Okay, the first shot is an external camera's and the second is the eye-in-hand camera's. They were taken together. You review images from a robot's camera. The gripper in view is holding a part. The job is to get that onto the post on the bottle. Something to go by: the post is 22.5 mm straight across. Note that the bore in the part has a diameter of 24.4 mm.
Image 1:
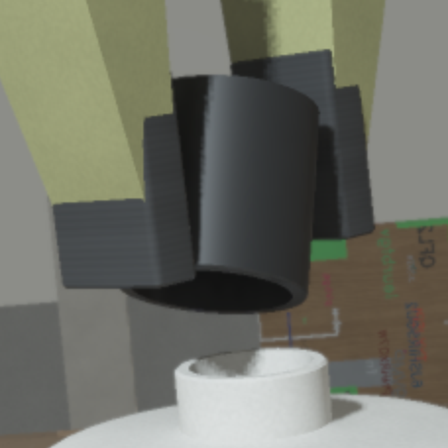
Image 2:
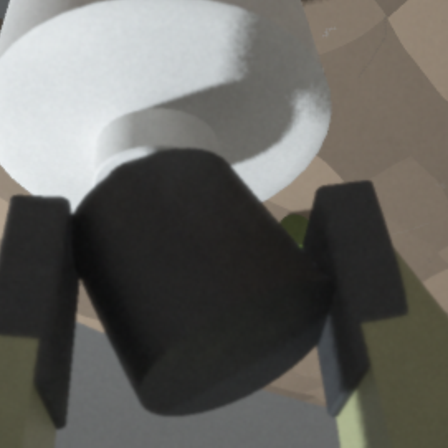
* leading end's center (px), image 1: [210, 291]
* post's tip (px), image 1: [250, 363]
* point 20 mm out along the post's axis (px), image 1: [238, 229]
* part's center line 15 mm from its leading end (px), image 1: [218, 196]
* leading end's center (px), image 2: [154, 217]
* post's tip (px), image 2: [156, 187]
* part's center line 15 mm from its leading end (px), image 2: [197, 284]
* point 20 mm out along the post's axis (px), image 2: [157, 285]
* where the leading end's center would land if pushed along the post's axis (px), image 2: [154, 166]
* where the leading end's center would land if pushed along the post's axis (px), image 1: [216, 360]
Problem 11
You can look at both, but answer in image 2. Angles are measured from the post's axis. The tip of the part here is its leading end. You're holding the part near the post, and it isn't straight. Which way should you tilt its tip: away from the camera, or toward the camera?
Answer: toward
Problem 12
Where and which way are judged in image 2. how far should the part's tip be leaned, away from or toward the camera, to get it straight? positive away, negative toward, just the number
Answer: -9°
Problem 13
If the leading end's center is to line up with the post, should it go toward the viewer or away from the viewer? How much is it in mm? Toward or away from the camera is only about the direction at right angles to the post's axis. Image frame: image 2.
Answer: 6 mm away
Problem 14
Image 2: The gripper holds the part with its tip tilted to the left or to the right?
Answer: The tip is tilted to the left.
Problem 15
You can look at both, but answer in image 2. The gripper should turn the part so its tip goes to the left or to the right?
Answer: So the tip goes to the right.
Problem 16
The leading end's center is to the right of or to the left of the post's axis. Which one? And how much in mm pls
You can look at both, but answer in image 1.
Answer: 5 mm left
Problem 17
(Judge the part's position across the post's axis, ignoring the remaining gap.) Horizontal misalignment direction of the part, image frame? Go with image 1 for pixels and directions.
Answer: left
